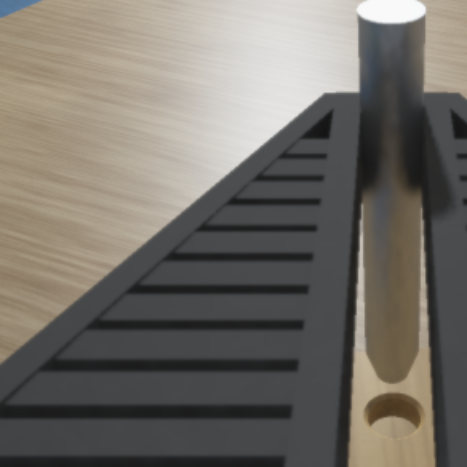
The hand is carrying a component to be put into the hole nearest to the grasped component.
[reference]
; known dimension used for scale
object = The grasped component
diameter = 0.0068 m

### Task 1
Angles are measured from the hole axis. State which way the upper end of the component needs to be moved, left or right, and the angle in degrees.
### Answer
Right, 2.0 degrees
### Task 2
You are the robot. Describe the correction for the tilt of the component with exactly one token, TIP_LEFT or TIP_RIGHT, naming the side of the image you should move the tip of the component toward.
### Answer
TIP_LEFT
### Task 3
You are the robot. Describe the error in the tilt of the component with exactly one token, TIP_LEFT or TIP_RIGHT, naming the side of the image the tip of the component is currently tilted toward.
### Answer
TIP_RIGHT
